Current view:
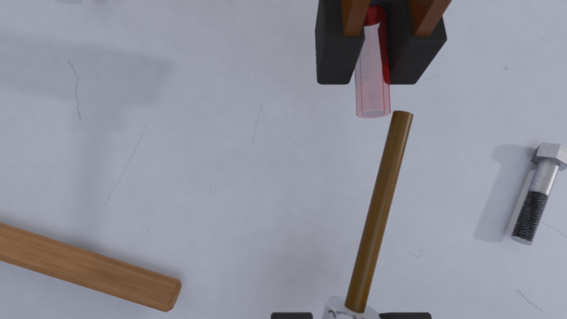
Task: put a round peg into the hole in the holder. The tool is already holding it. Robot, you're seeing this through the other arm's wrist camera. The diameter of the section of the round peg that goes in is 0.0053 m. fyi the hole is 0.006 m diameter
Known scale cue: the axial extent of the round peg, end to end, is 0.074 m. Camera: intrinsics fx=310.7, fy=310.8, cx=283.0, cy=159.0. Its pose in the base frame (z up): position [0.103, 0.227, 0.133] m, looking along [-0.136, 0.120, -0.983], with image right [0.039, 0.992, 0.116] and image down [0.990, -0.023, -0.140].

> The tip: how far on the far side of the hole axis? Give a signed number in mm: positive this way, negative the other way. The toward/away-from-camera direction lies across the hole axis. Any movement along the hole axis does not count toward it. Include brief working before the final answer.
Tip at [403, 113], hole at [373, 113]
Gap along the axis ≈ 0.9 mm
Pushed straight in, it lands at [403, 110]
Its miss has a component of 0.8 px closer to the camera
Scale that way ≈ 1.05 px/mm
Offset = 0.8 / 1.05 = 0.8 mm
=> -0.8

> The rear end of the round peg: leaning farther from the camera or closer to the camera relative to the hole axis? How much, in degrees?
farther, 1 degree

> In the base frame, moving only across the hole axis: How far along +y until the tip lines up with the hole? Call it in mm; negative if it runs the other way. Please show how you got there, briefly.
Move right ≈ -7.7 mm, along [0.03, 0.90, 0.44]
Move farther from the camera ≈ 0.7 mm, along [0.03, 0.44, -0.90]
y: -7.7 × 0.9 + 0.7 × 0.44 = -6.6 mm
=> -6.6

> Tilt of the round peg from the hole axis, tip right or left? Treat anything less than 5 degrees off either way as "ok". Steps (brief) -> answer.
Tip at [403, 113]
50 mm back along its center line: [356, 298]
If it were straight, that would be at [415, 313]
The difference has a component of 58.3 px left
At about 4.2 px/mm, that's 58.3 / 4.2 = 13.9 mm
Its rear end leans asin(13.9 / 50) = 16° that way, so its tip points right
=> right

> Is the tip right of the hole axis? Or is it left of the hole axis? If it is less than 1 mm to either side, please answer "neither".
right

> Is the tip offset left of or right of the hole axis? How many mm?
right, 7.7 mm

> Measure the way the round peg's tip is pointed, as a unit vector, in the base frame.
[-0.95, 0.28, 0.13]

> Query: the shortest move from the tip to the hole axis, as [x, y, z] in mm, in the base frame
[-0.2, -6.6, -4.0]
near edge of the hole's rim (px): [372, 110]
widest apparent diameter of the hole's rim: 23 px
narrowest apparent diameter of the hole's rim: 6 px
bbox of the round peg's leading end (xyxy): [393, 110, 413, 116]
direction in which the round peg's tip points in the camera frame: [0.25, -0.97, 0.03]
